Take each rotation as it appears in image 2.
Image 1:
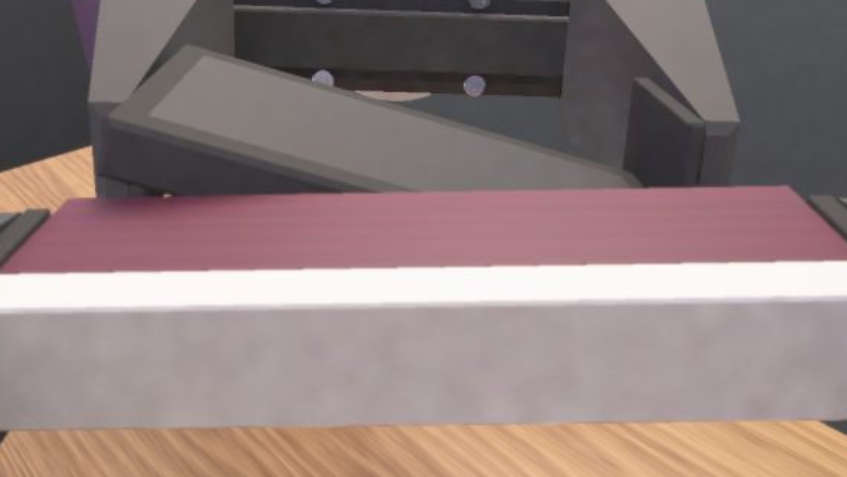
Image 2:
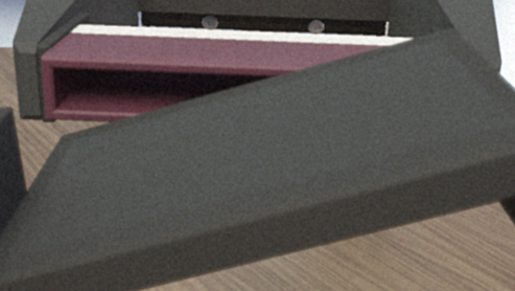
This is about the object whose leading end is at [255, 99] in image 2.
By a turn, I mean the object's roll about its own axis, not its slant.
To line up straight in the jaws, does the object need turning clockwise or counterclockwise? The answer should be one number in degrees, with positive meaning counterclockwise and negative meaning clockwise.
-15
